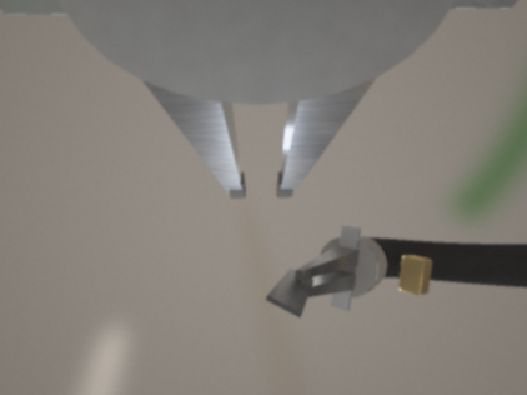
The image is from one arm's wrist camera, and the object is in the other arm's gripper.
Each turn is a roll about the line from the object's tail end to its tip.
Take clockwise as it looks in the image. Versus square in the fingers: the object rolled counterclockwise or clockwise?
clockwise
